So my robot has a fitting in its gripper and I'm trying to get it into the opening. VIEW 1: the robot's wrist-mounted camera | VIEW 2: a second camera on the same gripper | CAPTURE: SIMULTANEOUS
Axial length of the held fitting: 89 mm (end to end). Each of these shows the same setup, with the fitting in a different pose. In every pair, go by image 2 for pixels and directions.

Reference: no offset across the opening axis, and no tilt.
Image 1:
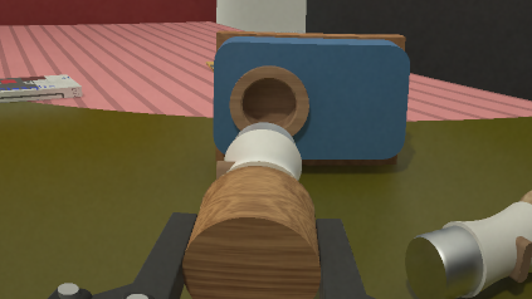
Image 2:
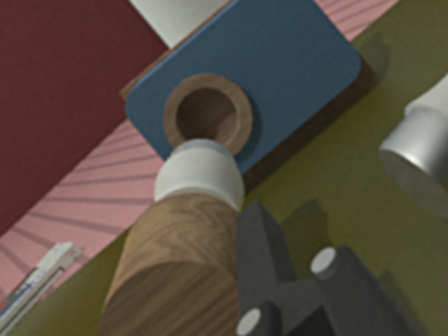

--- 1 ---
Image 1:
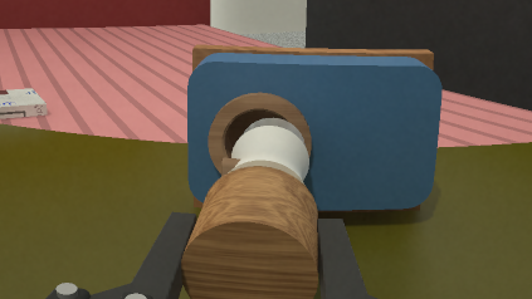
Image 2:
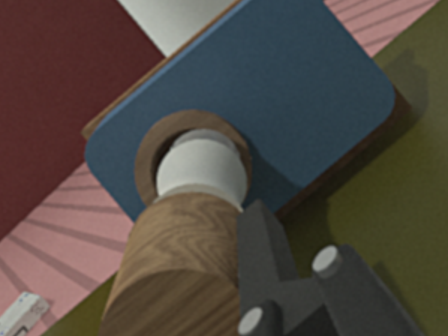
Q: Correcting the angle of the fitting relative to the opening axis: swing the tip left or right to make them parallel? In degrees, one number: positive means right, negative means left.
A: -0.1
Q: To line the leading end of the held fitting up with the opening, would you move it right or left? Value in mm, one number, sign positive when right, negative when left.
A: -3.5

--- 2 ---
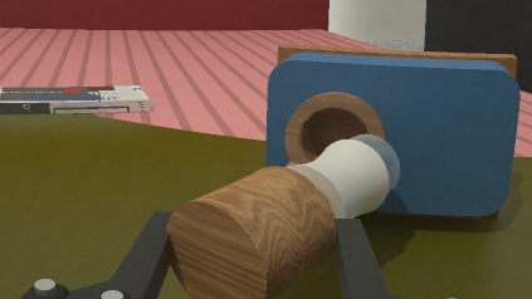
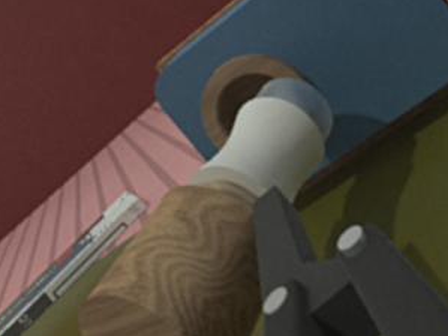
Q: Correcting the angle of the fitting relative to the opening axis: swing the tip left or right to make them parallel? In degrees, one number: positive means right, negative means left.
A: -12.3
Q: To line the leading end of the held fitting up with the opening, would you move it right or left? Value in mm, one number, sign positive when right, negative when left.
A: -12.1

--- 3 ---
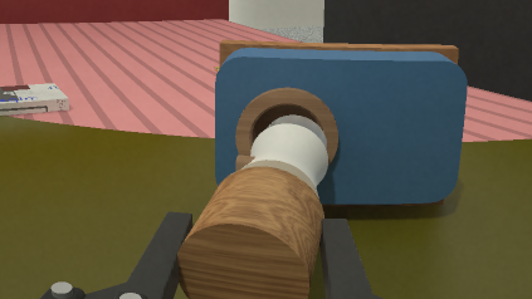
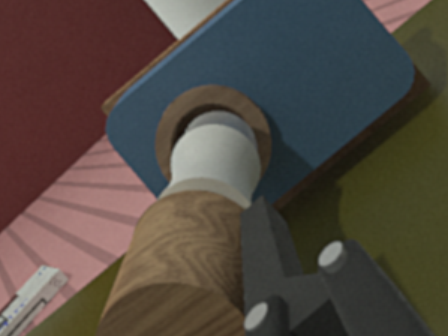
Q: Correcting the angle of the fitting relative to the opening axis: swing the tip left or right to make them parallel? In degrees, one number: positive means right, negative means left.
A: -3.2
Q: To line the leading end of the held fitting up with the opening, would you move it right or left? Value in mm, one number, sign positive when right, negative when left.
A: -2.4

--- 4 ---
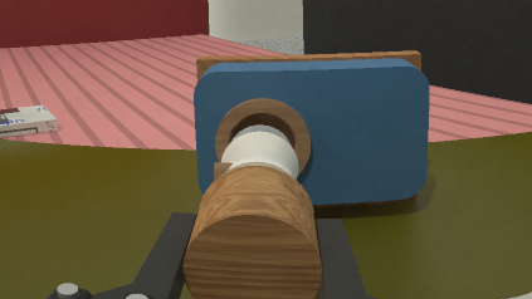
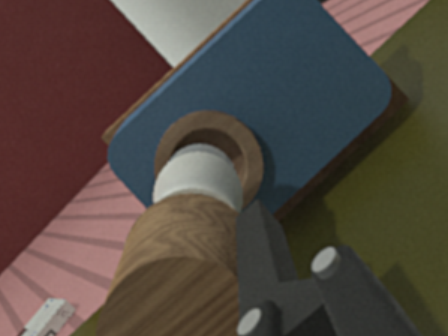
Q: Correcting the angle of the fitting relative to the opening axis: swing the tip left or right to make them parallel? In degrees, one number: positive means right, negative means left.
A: 0.0
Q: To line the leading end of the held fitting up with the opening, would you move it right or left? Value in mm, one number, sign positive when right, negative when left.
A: +2.5
